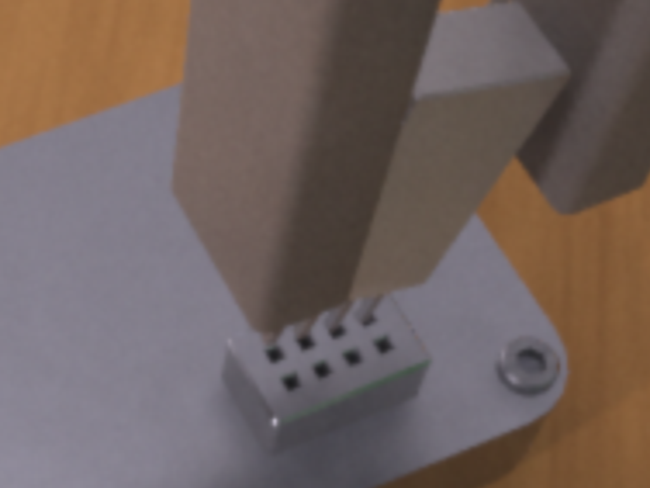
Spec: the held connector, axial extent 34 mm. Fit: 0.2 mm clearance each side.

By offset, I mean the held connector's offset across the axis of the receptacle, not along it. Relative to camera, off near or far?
Near

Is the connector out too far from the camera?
No

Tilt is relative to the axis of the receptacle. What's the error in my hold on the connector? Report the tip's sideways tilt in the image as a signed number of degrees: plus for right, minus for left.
-11°

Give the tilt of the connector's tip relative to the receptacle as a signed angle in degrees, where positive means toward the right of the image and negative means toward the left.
-11°

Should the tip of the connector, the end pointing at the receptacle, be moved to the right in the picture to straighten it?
Yes

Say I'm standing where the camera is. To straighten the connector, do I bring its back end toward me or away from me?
Toward

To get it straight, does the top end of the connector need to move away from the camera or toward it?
Toward

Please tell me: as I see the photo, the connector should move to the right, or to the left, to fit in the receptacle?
To the right

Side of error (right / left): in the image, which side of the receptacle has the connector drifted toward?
Left
